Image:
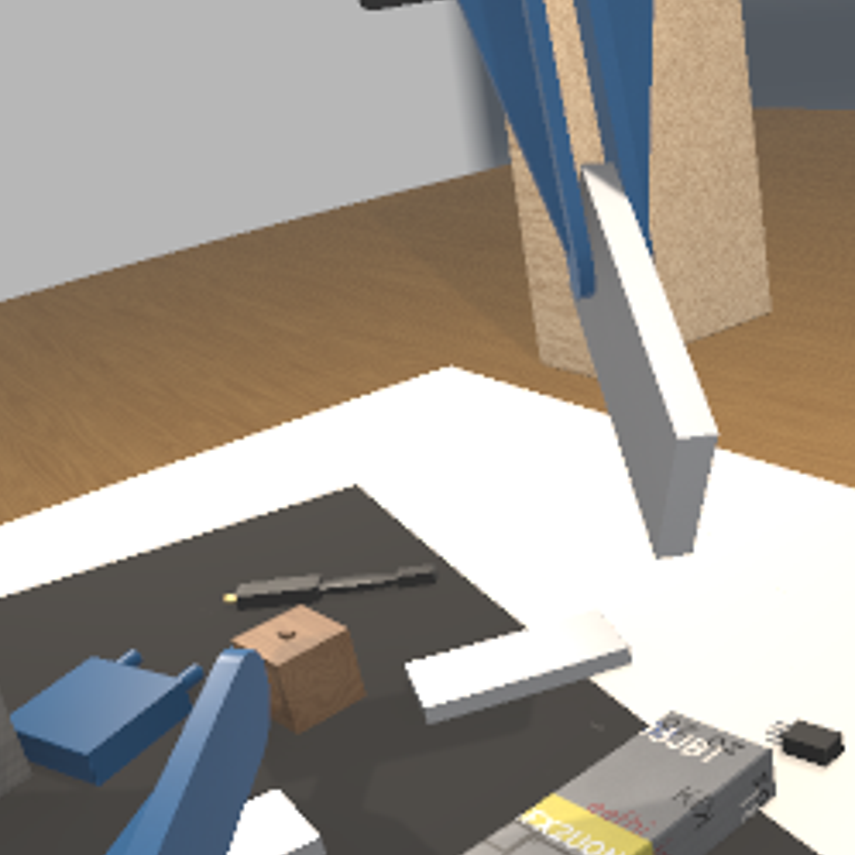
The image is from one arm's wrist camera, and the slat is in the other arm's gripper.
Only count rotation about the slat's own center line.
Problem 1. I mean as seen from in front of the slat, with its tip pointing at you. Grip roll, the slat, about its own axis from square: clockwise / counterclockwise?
Clockwise
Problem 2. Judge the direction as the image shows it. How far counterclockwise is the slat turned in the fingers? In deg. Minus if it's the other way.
-7
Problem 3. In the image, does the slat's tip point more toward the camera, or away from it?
Toward
